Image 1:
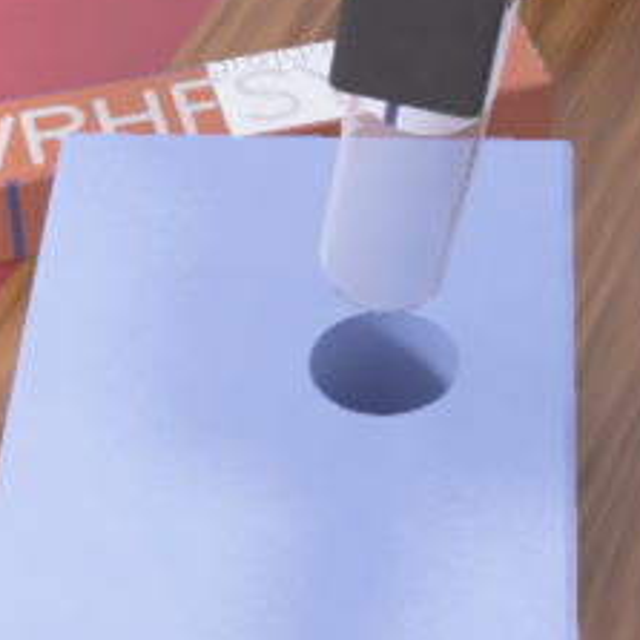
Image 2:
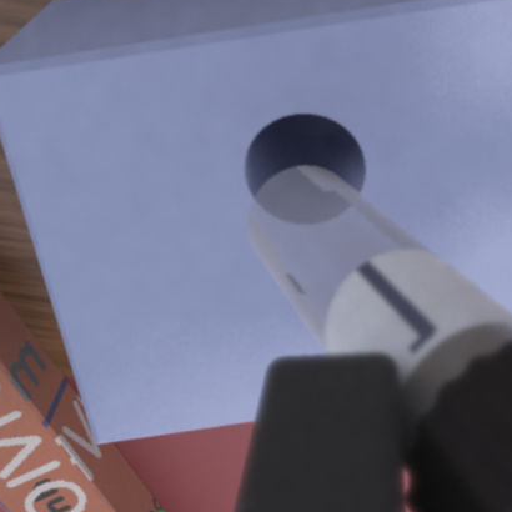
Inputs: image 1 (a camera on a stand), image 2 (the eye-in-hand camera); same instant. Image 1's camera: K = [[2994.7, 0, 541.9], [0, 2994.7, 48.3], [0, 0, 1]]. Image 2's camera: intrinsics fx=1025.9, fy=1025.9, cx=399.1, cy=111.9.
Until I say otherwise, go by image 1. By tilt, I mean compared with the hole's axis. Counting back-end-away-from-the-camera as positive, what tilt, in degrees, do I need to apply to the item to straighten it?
19.0 degrees
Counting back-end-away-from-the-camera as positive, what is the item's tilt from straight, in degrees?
-19.0 degrees
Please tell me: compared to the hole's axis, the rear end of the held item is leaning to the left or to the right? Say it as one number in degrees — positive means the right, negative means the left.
6.8
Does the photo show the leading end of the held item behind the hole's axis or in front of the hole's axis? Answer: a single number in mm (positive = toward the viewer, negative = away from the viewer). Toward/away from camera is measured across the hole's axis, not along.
0.3
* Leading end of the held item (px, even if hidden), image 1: (383, 260)
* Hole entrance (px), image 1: (384, 362)
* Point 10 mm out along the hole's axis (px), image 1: (383, 297)
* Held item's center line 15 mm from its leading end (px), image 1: (399, 192)
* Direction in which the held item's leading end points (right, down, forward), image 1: [-0.15, 0.55, 0.82]
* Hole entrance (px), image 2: (305, 170)
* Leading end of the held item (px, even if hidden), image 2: (301, 218)
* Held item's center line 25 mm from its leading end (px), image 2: (358, 279)
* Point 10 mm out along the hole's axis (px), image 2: (301, 200)
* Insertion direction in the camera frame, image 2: [-0.04, -0.35, 0.93]
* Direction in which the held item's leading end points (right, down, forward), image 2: [-0.33, -0.16, 0.93]
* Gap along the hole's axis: 15.8 mm
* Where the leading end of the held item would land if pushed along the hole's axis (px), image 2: (307, 168)
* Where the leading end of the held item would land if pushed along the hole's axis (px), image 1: (385, 364)
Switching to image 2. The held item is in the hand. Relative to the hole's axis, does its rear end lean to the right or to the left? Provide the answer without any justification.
Right
